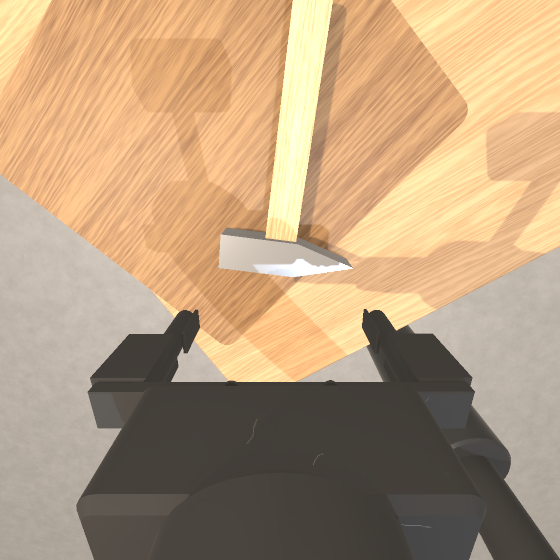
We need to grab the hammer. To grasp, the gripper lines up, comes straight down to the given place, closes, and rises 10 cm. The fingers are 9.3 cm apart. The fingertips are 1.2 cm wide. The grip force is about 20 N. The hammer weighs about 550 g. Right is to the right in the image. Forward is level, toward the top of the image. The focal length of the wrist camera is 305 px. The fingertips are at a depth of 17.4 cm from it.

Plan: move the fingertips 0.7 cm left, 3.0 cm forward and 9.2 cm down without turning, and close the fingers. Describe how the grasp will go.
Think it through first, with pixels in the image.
Open fingertips: (214, 232) and (328, 232)
Their height above the table: 1.4 cm
Way in: clear.
The fingers overlap it by 1.4 cm from their tips.
Width at the pads: 6.0 cm
Once gripped, the pads press on it about 10° from head-on.
Weight: about 550 g
Center of mass: (275, 244), 1.4 cm horizontally from the middle of where it's gripped
The pads can hold that.
Answer: It's held firmly, and lifts cleanly.

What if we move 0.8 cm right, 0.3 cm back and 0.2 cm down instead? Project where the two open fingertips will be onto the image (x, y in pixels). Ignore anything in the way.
(213, 321) and (374, 321)

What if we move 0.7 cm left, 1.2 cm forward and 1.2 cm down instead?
(189, 290) and (346, 290)

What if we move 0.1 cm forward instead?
(199, 317) and (362, 317)

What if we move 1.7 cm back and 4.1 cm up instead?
(181, 392) and (380, 392)

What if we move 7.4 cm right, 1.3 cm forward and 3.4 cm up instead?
(341, 328) and (548, 328)

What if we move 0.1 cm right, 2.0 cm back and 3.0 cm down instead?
(214, 323) and (350, 323)

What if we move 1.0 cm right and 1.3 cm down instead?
(221, 308) and (374, 308)

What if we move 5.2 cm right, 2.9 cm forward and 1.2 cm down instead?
(290, 263) and (453, 263)
